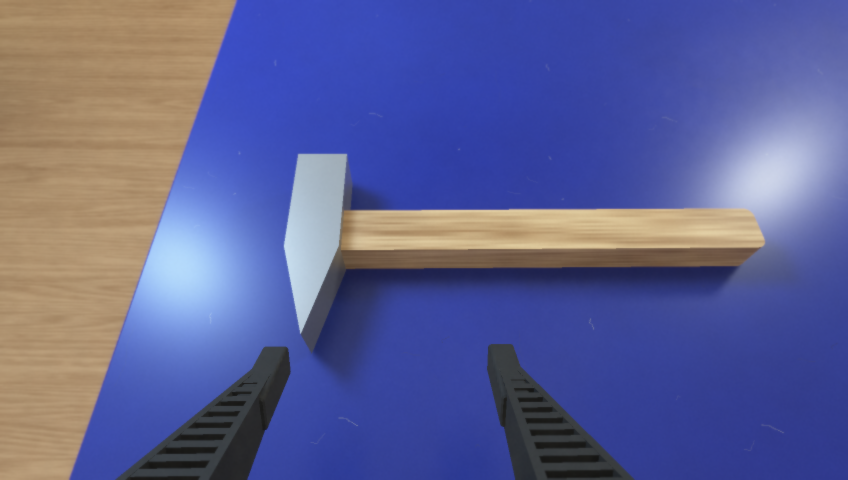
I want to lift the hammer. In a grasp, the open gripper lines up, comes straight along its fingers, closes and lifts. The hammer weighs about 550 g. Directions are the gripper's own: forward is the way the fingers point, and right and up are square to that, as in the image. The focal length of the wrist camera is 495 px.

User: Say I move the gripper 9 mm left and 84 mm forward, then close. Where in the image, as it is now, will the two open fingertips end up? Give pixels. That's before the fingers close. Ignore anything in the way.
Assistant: [311, 269] and [446, 268]

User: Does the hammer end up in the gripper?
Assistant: No

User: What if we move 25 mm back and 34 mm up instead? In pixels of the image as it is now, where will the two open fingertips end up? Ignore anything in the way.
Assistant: [256, 304] and [504, 301]

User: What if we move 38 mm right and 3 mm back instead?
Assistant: [401, 363] and [600, 360]

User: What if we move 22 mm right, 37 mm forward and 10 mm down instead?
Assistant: [364, 333] and [525, 331]

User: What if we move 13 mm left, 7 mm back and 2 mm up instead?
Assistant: [244, 366] and [450, 363]

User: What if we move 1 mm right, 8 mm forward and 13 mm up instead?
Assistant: [295, 315] and [489, 312]

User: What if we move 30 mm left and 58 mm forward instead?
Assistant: [255, 290] and [404, 288]
